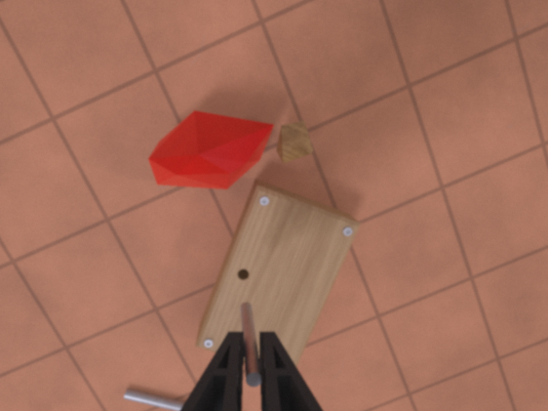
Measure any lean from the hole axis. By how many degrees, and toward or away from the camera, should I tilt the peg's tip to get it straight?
2 degrees, toward the camera.
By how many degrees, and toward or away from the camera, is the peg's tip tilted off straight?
2 degrees, away from the camera.
